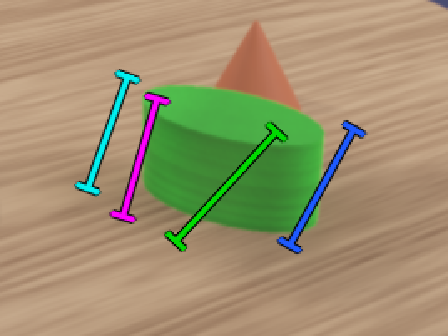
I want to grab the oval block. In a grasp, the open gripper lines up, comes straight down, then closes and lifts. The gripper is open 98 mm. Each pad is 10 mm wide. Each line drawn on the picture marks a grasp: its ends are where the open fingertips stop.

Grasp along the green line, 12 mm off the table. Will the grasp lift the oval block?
Yes.
